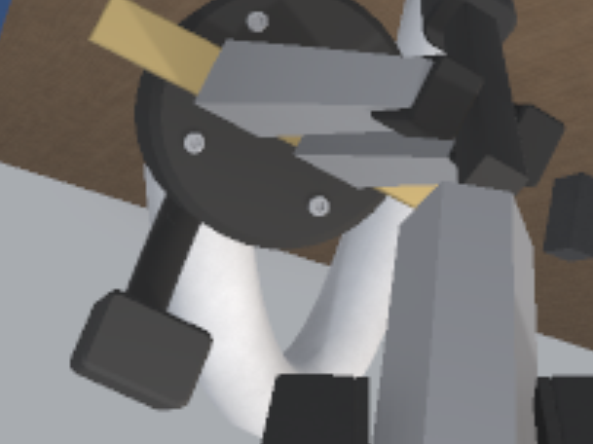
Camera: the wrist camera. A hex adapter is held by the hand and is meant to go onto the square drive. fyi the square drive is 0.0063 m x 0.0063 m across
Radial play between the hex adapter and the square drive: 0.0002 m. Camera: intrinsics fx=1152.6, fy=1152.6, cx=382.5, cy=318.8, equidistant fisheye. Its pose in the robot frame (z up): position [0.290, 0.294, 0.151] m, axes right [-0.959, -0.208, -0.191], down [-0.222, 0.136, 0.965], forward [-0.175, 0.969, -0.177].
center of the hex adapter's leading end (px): (466, 234)
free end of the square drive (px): (493, 185)
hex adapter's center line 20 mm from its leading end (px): (461, 347)
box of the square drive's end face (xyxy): [457, 154, 529, 215]
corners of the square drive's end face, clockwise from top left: (487, 154), (529, 178), (499, 215), (457, 192)
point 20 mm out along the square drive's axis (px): (507, 285)
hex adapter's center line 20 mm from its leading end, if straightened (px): (477, 349)
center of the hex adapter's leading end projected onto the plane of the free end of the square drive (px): (461, 180)

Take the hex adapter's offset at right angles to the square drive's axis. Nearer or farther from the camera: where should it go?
farther

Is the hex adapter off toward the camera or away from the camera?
toward the camera

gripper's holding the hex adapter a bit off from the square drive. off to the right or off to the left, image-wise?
to the left

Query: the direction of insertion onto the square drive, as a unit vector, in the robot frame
[0.00, 0.67, -0.74]

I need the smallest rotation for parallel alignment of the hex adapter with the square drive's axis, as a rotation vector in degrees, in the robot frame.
[1, -3, -3]

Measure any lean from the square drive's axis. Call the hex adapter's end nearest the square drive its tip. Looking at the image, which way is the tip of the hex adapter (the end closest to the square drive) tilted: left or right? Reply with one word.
right

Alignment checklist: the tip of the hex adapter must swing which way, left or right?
left

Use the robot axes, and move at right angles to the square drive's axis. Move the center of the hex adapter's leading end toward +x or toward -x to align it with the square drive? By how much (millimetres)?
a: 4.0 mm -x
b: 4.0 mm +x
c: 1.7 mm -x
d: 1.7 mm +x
a

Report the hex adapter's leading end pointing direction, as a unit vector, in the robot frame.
[-0.08, 0.65, -0.75]

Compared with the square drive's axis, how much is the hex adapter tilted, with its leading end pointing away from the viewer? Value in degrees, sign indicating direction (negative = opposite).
+1.1
